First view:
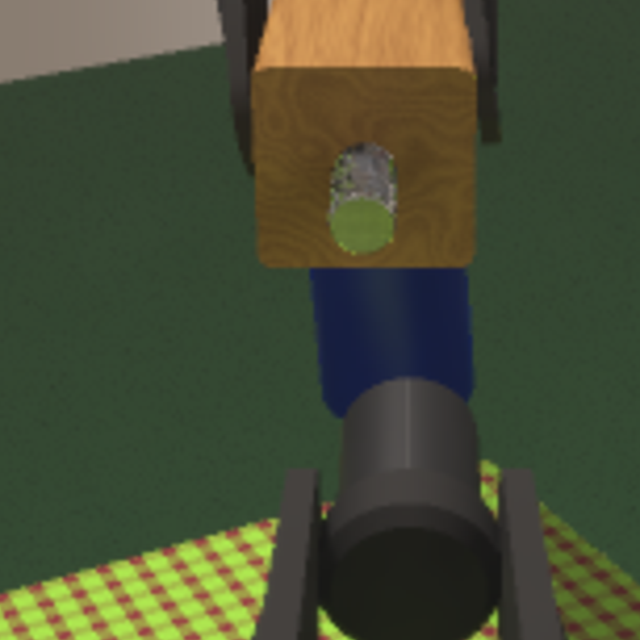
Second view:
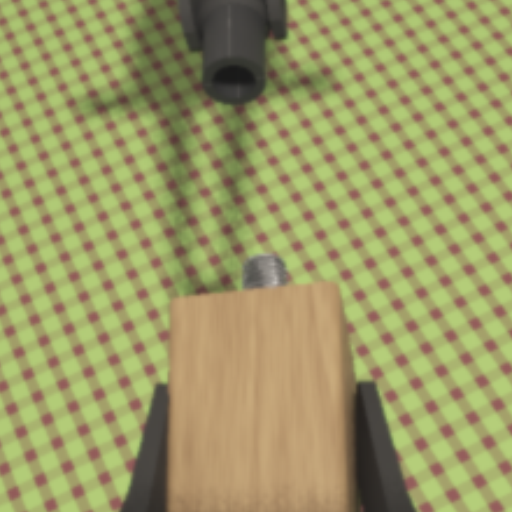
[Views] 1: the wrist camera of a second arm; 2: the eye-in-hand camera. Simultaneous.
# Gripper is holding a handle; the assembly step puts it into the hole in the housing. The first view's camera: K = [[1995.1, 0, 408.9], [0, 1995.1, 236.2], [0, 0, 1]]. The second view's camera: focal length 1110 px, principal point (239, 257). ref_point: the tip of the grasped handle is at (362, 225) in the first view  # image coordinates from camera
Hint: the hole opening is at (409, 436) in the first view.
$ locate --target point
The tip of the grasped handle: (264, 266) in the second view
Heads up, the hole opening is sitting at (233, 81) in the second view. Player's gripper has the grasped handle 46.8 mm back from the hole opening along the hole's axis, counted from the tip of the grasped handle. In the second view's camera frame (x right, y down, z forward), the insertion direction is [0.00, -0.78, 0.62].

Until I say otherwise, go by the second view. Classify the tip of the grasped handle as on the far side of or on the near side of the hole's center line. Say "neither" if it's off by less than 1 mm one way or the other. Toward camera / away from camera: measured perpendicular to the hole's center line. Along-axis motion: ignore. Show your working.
The second view: tip at (264, 266), hole at (233, 81)
The first view: tip at (362, 225), hole at (409, 436)
Let g be the gap along the axis, d the offset away from the second view's camera, and s the offset to the right in the second view
s ≈ 5.6 mm
In the second view it looks 31.5 mm out along the axis: 0.67 g + 0.74 d - 0.01 s = 31.5
In the first view it looks 24.4 mm out along the axis: 0.54 g - 0.83 d - 0.14 s = 24.4
Solving: g = 46.9 mm, d = 0.2 mm
=> neither
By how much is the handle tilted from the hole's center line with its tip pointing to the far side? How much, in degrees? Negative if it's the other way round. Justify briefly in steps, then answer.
If it were straight, the handle would be seen about 52° from end-on
It's seen about 52° from end-on
Its rear end leans 52 - 52 = 0°
=> 0
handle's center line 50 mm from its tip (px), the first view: (369, 63)
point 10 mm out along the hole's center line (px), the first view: (409, 382)
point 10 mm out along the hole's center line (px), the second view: (233, 116)
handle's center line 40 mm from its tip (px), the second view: (267, 475)
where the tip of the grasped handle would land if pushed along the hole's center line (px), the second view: (262, 81)
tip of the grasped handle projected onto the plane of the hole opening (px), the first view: (351, 446)
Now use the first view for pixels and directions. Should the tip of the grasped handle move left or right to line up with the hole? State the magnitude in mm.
right, 5.5 mm
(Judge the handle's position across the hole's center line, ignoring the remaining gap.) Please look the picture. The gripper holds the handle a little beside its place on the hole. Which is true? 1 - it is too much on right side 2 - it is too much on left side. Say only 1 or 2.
2
